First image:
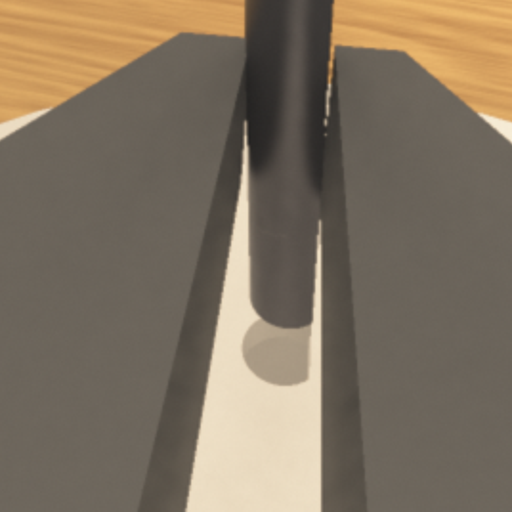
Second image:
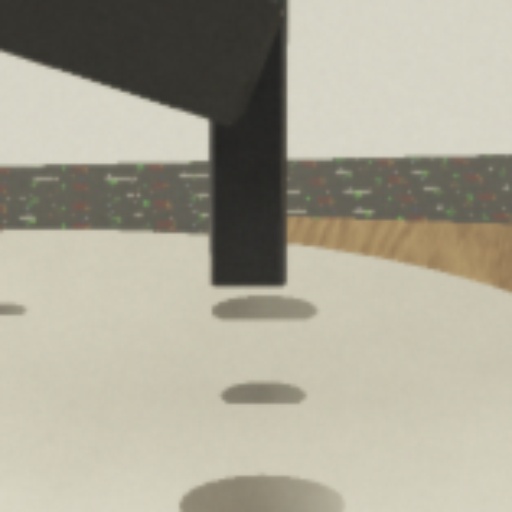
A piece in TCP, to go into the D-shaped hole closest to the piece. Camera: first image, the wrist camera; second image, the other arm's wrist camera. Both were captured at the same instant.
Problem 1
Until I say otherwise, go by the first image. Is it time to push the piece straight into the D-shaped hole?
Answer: No. Tilt the piece's upper end 2° right, pivoting on its tip. Move the piece 2.0 mm to the far side. Then push it straight in.
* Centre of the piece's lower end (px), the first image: (290, 293)
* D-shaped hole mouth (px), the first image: (284, 348)
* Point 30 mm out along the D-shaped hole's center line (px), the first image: (297, 210)
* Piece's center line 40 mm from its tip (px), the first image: (299, 52)
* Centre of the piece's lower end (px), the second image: (248, 282)
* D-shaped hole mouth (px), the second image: (263, 395)
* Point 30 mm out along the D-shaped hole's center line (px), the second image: (263, 179)
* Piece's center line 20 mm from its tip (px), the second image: (247, 132)
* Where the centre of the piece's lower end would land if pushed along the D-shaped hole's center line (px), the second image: (248, 395)
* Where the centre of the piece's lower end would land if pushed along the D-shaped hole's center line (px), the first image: (283, 360)
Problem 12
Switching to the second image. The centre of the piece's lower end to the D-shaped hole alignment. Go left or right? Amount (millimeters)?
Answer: Right, 2.0 mm
